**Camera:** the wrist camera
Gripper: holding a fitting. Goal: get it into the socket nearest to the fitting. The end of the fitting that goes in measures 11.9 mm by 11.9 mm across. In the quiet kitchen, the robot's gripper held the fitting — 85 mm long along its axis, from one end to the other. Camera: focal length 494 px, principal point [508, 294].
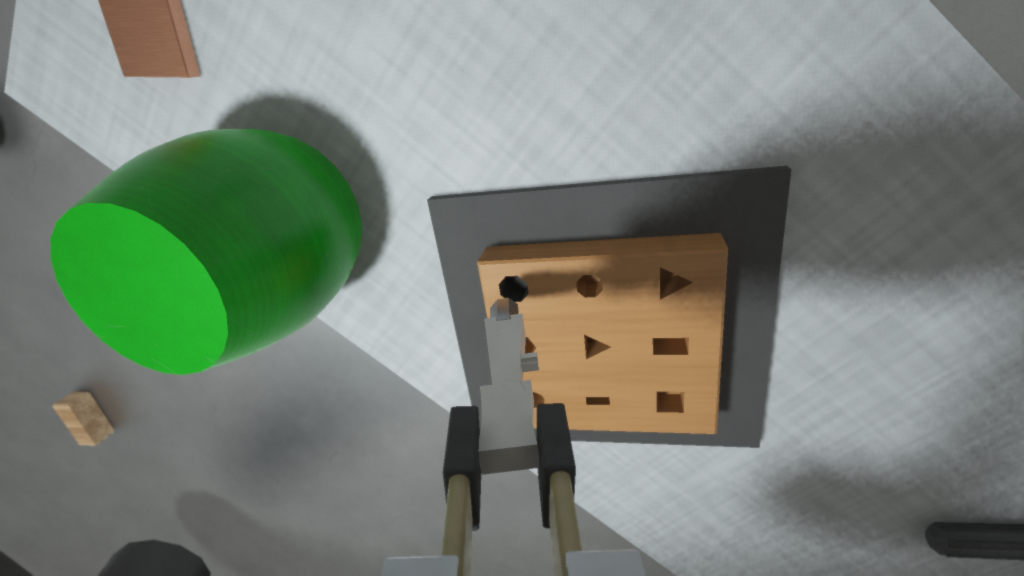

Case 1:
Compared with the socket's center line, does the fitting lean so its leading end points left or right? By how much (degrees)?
left, 11.6 degrees
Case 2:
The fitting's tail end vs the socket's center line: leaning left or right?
right
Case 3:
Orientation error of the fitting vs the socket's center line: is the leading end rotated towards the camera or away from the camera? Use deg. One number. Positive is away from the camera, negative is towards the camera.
4.5
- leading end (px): [504, 309]
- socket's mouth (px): [513, 289]
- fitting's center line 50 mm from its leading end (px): [506, 382]
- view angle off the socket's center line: 29.2 degrees
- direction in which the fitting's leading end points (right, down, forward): [-0.02, -0.46, 0.89]
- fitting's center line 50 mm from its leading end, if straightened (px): [475, 380]
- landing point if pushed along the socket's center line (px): [513, 289]
